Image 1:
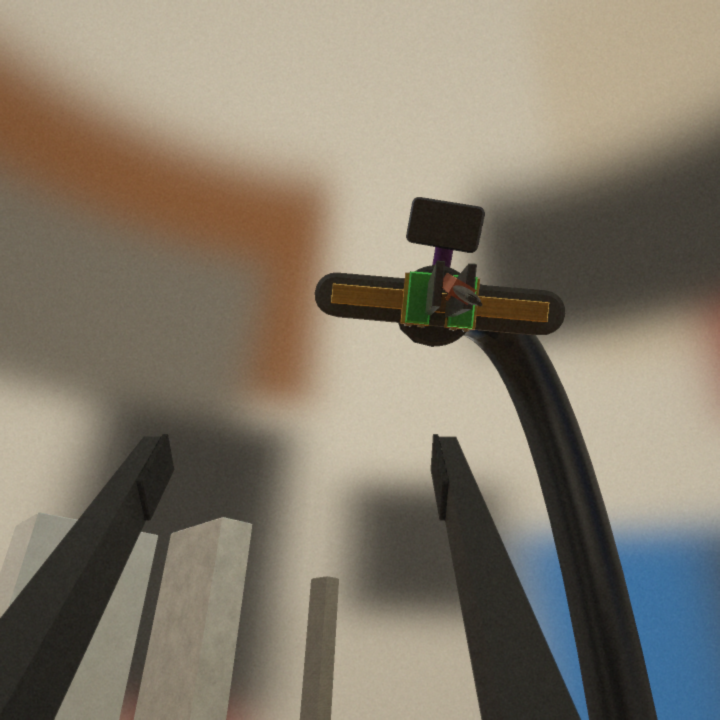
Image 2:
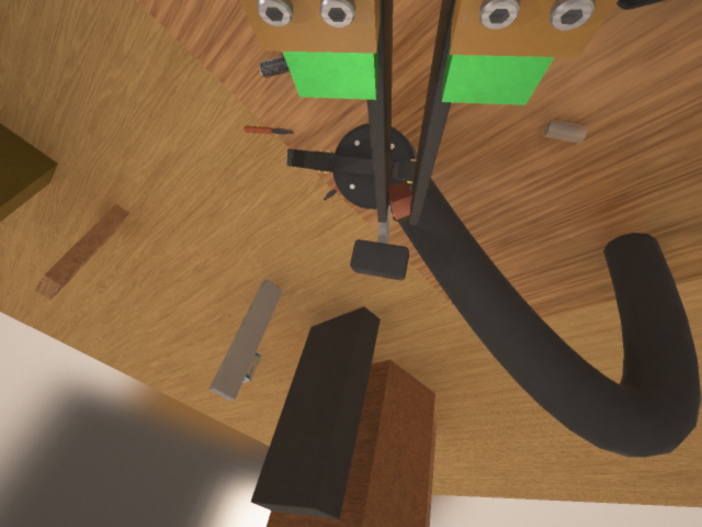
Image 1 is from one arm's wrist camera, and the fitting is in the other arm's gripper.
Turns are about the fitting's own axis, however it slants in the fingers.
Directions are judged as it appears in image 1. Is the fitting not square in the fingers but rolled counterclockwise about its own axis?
No

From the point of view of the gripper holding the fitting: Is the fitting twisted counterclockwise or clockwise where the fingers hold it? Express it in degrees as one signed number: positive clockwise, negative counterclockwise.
-26

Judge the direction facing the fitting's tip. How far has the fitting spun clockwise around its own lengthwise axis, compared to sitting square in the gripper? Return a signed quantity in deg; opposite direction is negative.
26

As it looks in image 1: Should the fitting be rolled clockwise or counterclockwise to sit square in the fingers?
Counterclockwise
